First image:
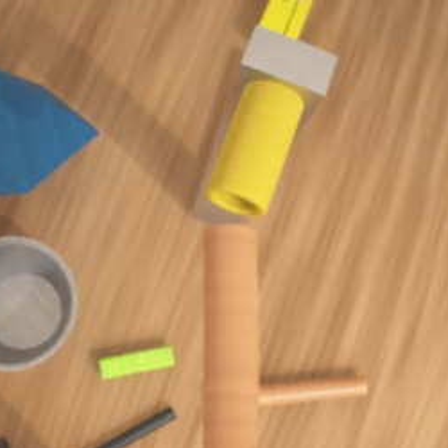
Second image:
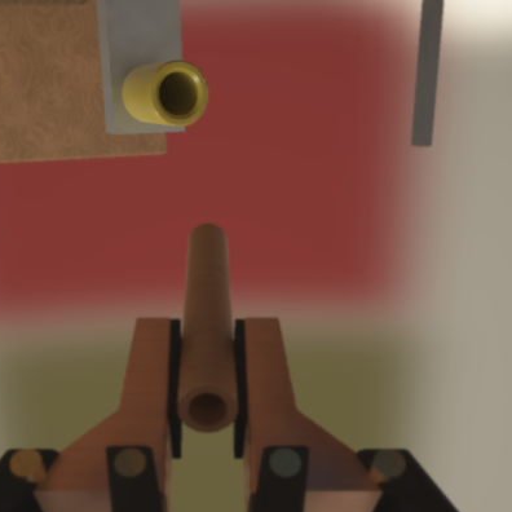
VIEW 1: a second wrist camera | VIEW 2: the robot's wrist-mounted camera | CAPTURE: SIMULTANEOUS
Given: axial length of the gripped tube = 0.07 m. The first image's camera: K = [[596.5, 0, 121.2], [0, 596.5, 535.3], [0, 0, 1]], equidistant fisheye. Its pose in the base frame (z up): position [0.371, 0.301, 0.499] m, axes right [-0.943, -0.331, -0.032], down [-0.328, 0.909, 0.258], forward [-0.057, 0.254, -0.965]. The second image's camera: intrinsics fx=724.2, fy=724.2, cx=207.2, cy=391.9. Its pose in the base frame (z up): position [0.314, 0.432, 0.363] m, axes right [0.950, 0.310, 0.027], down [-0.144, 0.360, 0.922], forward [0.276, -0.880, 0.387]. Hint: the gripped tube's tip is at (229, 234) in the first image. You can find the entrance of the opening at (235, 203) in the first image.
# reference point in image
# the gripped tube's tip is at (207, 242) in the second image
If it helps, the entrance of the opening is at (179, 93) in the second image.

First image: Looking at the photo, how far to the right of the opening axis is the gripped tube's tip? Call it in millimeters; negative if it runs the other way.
1.1
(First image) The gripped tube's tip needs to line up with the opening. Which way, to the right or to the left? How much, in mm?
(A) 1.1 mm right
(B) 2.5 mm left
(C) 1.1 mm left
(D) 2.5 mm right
C
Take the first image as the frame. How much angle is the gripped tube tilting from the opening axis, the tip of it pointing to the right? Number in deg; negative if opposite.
-19
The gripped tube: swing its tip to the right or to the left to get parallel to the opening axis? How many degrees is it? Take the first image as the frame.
19° right
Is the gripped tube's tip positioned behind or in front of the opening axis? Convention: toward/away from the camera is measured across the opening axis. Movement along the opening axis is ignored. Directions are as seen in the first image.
in front
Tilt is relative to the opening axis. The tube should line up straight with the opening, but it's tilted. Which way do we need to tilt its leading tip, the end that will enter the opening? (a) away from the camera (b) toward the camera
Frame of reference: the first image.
b
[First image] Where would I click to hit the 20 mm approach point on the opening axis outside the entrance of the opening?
(206, 281)
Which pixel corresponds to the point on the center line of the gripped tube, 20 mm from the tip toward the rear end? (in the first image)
(231, 344)
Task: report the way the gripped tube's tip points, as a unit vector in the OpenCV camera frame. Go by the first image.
[0.02, -1.00, -0.09]
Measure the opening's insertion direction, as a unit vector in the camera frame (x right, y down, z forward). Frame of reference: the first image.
[0.33, -0.91, -0.25]
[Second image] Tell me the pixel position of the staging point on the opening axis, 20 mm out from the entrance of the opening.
(205, 93)
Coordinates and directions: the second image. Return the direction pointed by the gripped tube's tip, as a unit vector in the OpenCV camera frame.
[0.00, -0.54, 0.84]
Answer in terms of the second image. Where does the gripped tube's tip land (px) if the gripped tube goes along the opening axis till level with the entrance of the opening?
(187, 230)
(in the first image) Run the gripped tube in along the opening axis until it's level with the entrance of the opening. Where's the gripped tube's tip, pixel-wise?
(259, 154)
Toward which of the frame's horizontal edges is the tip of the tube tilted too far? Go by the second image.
Toward the top edge
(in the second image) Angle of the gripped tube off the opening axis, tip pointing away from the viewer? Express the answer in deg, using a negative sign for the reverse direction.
14
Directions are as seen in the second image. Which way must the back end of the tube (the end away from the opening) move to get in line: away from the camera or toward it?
Away from the camera
